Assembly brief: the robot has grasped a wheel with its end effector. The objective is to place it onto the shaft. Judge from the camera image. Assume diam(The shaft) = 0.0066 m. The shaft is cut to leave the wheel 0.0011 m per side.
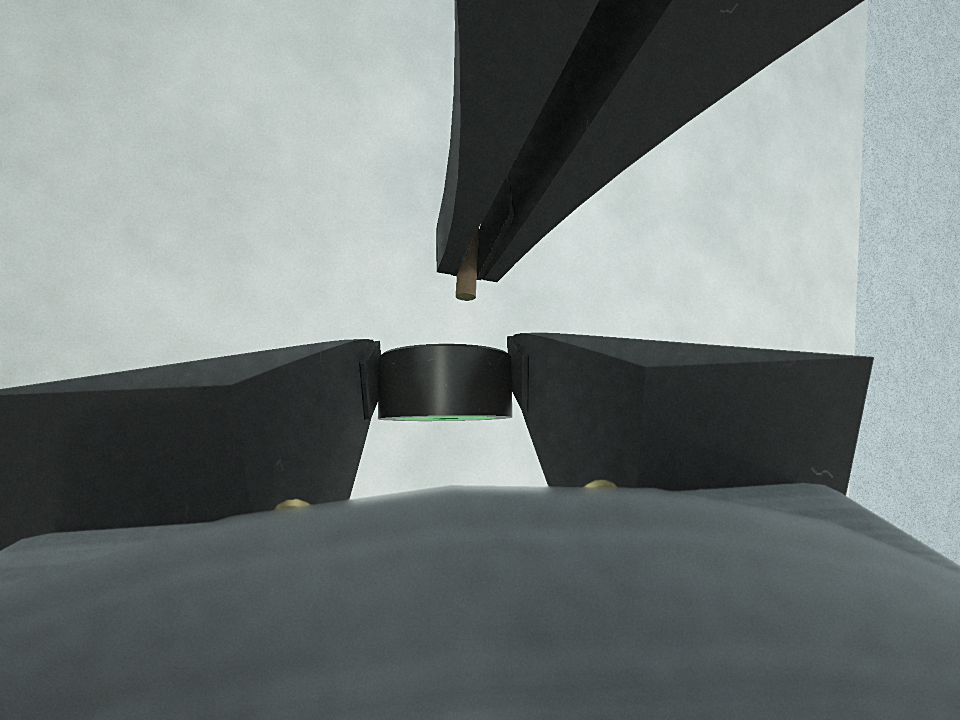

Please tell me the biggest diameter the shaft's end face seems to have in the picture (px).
20
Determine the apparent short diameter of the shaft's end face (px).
8
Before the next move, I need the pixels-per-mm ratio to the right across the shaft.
3.1
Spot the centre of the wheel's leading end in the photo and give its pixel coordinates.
x=445, y=356
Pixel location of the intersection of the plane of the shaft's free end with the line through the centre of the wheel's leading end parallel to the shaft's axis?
x=448, y=306
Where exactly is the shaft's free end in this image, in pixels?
x=465, y=297
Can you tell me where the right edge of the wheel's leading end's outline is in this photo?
x=510, y=356
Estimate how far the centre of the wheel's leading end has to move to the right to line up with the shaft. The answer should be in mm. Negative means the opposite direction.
5.4
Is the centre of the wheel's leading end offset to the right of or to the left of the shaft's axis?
left
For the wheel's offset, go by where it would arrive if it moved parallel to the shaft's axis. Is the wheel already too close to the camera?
No
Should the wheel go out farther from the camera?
No
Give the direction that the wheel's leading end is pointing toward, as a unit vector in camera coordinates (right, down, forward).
[-0.02, -0.98, 0.18]
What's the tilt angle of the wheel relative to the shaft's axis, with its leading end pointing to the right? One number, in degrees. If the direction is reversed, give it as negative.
-3.6
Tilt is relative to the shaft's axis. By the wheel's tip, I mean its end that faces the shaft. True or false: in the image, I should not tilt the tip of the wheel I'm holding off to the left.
True
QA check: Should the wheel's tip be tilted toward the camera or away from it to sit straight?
The tip should be tilted 3.4° away from the camera.
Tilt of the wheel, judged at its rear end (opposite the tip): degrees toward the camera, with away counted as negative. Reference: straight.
-3.4°
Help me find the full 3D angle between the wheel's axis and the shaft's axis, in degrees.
4.9
